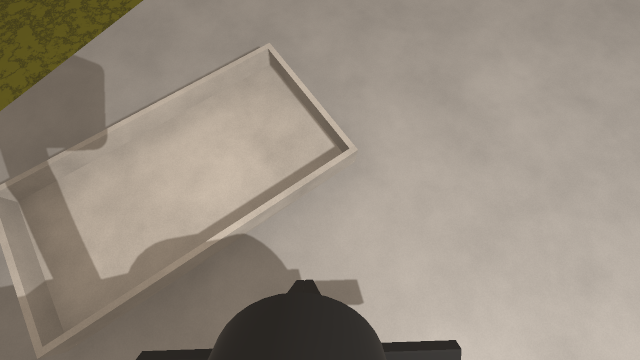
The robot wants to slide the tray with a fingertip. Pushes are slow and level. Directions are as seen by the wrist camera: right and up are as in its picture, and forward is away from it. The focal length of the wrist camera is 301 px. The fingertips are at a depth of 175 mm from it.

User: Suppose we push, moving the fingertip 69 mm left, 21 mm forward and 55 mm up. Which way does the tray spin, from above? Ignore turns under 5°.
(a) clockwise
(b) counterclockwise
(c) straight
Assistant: c

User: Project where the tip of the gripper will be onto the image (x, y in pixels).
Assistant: [199, 190]
